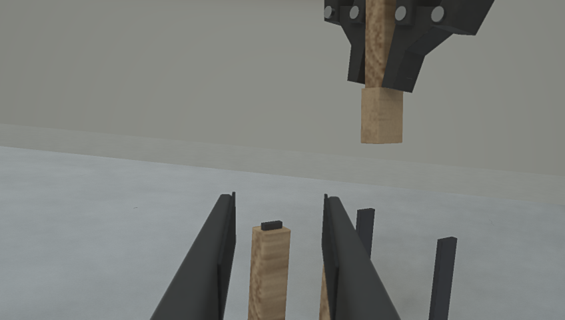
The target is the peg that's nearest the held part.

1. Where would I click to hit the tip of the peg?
[366, 209]
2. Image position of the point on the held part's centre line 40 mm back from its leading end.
[383, 27]
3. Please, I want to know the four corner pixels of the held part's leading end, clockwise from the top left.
[360, 143], [384, 142], [403, 143], [378, 144]
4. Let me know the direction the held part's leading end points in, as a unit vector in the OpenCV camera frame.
[0.00, 1.00, 0.08]
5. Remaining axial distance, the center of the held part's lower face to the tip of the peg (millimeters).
24.6 mm
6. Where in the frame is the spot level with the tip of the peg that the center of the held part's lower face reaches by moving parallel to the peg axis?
[375, 210]
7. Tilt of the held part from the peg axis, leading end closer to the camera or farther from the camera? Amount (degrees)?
Closer, 4.6°
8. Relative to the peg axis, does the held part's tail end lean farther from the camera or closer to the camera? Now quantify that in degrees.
Farther, 4.6°
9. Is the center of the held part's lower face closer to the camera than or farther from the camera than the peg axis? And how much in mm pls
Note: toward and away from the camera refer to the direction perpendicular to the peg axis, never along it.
0.0 mm
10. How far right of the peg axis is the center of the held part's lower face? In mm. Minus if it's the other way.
+3.3
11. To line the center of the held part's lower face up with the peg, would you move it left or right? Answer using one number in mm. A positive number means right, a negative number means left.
-3.3
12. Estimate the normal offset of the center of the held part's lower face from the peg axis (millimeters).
3.3 mm
